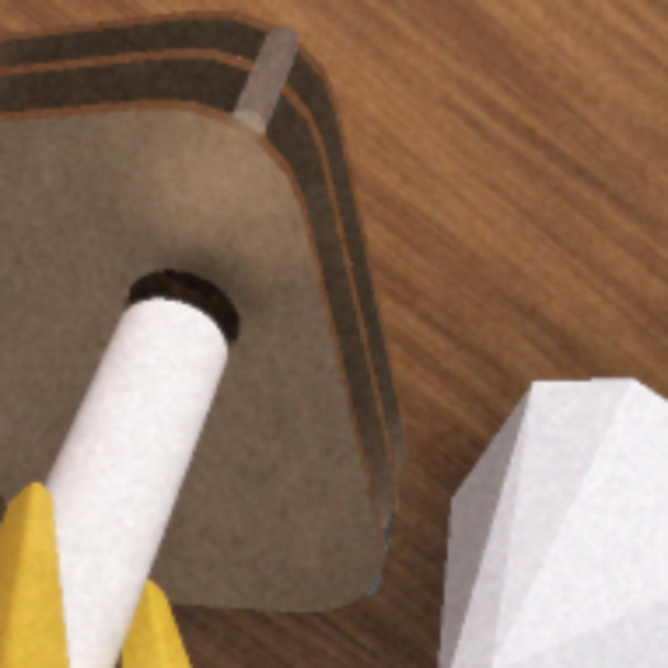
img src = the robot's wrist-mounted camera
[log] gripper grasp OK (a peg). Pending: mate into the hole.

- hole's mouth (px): (181, 317)
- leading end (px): (171, 344)
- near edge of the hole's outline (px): (198, 275)
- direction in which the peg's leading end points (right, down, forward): [0.34, -0.63, 0.70]
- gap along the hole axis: 8.7 mm
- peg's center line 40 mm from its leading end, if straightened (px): (89, 542)
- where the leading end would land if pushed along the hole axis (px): (186, 307)

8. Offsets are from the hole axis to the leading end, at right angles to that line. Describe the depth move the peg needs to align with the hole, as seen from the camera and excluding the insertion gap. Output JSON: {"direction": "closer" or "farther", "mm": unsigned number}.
{"direction": "farther", "mm": 2.3}

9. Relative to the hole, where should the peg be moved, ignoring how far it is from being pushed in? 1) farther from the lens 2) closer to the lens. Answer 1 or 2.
1
